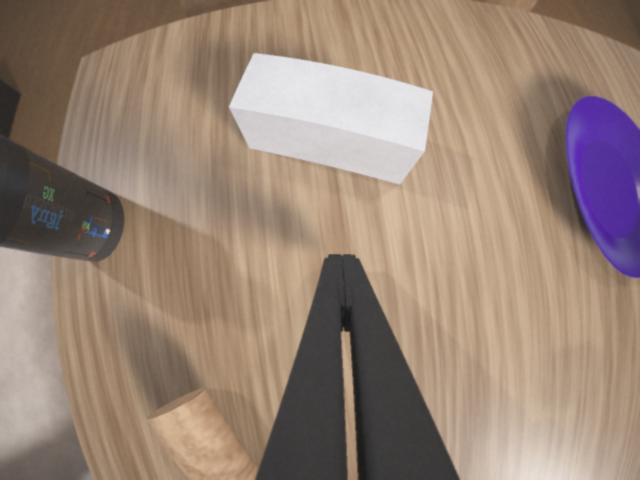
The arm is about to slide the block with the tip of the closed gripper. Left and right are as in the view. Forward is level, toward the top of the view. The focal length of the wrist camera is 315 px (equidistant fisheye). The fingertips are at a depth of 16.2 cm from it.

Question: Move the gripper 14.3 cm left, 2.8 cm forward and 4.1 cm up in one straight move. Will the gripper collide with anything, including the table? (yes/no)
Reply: yes

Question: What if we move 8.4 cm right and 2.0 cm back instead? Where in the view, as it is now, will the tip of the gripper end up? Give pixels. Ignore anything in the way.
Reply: (487, 300)

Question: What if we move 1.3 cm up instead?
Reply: (342, 265)
